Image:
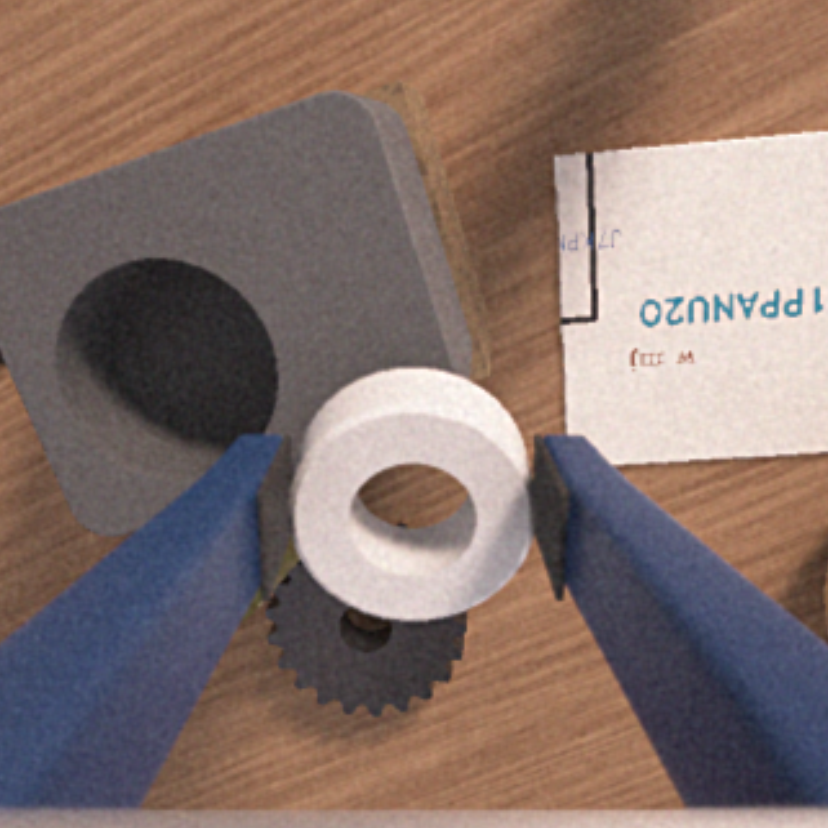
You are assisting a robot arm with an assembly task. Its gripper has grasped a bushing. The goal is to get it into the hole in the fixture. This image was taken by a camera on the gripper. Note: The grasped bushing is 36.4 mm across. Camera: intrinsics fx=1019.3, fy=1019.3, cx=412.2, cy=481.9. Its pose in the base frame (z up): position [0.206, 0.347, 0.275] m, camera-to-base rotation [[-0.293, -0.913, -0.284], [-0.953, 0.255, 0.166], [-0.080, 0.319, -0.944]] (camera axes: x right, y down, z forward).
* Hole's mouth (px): (166, 373)
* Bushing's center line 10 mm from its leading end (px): (412, 506)
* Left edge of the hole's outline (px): (55, 371)
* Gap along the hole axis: 4.8 mm
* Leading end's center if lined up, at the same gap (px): (156, 380)
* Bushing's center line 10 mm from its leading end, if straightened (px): (407, 497)
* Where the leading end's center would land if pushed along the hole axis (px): (415, 467)
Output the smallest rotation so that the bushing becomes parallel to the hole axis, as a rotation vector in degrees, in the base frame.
[-2, 9, 0]
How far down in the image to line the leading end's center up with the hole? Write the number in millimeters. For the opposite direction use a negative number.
-14.8
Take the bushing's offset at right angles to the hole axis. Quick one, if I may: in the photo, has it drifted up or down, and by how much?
Down, 14.8 mm
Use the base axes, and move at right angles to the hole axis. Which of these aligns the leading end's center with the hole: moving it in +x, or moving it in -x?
+x
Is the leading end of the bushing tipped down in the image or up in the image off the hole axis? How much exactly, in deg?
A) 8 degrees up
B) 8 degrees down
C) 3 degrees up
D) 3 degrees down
A
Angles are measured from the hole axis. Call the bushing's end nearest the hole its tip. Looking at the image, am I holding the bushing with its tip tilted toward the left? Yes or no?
Yes
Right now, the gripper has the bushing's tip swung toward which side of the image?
Left
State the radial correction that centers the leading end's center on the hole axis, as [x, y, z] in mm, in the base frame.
[25.9, 34.0, 0.0]
